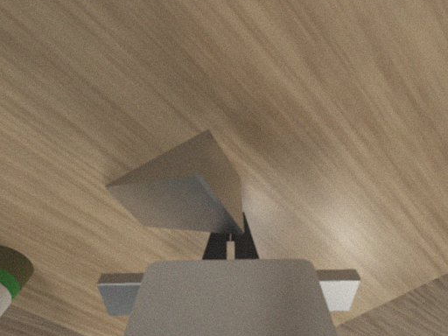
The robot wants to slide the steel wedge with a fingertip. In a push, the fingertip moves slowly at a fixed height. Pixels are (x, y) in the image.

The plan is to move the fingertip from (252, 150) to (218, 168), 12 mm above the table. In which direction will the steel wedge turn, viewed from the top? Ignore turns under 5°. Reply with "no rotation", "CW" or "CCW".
no rotation
